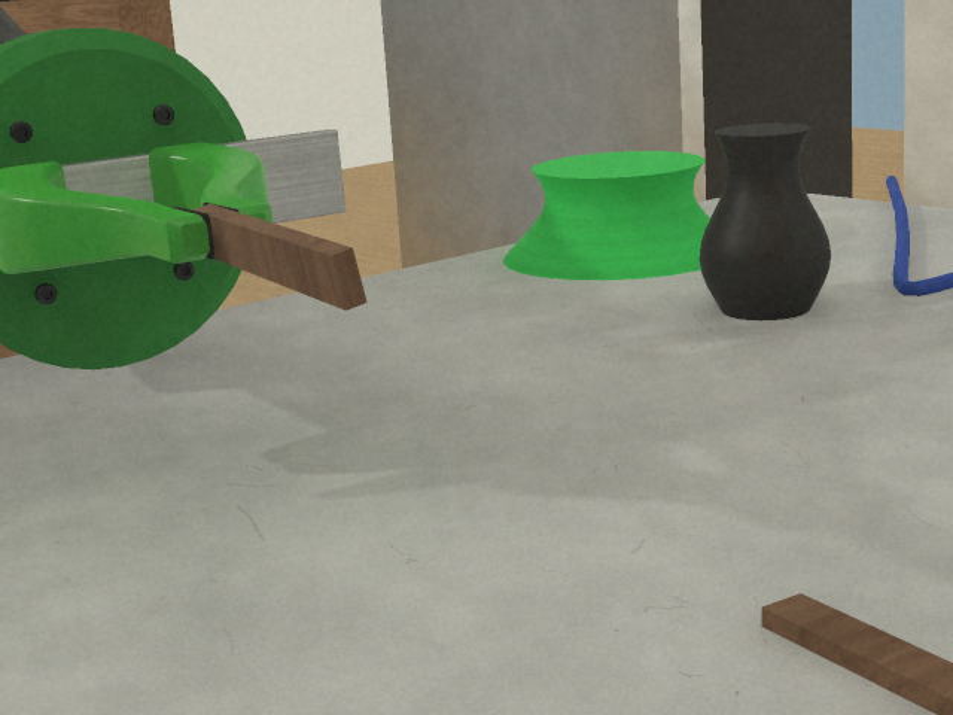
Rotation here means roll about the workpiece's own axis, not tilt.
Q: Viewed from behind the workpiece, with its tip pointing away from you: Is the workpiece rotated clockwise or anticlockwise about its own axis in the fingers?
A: clockwise
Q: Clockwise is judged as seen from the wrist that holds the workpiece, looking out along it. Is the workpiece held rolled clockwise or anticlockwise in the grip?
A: clockwise
